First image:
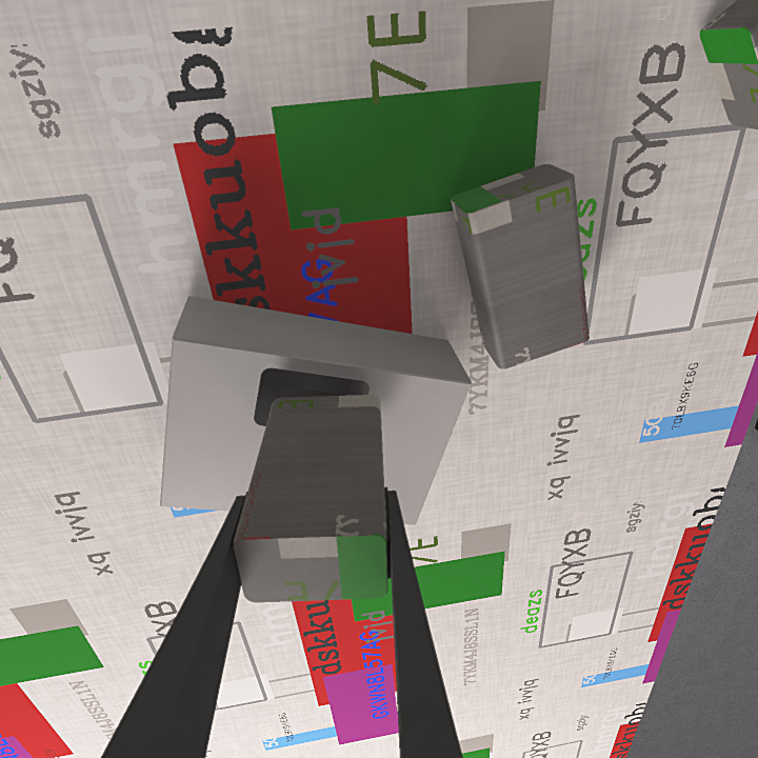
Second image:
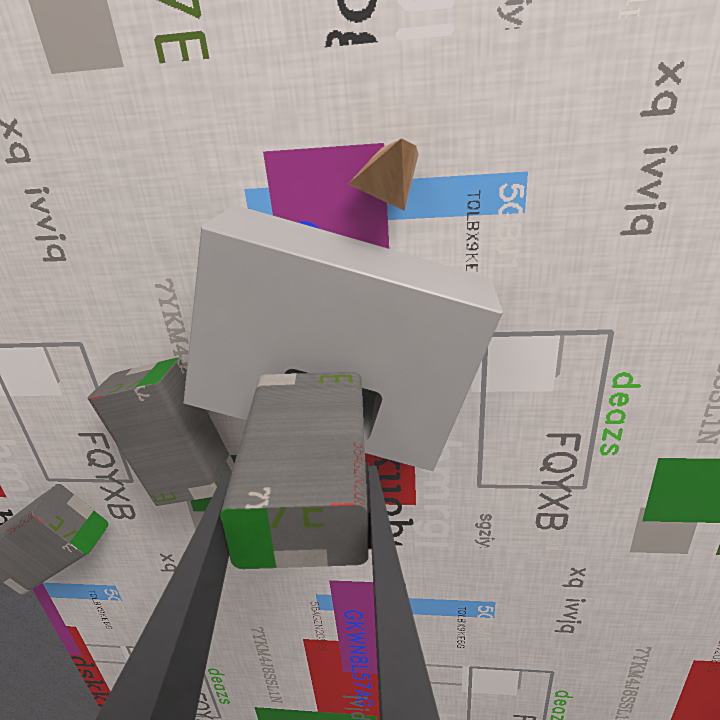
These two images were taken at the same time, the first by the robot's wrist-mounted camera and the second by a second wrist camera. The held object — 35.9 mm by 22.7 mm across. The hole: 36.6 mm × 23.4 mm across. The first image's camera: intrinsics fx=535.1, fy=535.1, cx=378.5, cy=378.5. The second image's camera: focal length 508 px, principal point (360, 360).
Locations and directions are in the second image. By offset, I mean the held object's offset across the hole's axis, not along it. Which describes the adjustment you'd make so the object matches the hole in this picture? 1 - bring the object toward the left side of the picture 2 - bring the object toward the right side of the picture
2
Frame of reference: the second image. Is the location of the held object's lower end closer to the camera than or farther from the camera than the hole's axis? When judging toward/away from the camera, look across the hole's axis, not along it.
closer
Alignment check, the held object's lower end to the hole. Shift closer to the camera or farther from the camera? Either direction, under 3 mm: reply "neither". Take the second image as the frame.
farther
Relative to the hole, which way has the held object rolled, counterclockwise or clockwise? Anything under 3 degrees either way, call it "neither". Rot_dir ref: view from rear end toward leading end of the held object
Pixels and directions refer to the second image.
counterclockwise
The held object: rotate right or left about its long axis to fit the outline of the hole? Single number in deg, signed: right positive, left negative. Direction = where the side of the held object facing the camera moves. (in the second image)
16
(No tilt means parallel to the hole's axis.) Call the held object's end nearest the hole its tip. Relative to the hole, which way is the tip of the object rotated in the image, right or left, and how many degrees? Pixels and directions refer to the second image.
Left, 7 degrees
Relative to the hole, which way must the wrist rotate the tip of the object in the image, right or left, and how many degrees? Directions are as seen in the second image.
Right, 7 degrees
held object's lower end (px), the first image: (328, 424)
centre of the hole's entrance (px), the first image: (311, 403)
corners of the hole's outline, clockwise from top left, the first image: (262, 366), (371, 382), (355, 436), (252, 424)
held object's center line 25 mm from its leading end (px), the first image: (323, 472)
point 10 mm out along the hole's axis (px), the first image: (313, 420)
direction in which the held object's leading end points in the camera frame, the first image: [-0.02, -0.50, 0.86]
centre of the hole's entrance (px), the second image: (328, 406)
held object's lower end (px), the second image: (311, 399)
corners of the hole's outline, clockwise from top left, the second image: (285, 366), (384, 393), (367, 443), (274, 417)
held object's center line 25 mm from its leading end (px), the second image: (306, 445)
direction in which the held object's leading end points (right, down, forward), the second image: [-0.02, -0.50, 0.86]
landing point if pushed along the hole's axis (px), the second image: (314, 392)
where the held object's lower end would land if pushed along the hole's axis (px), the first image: (327, 415)
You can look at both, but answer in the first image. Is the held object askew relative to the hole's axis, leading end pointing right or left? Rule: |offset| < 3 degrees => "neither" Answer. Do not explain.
right
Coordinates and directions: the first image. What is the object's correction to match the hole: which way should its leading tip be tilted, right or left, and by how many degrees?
Left, 7 degrees
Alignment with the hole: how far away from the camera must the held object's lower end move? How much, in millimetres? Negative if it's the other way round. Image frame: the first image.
-5.7
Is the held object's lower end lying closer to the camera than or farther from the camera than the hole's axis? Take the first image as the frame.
farther
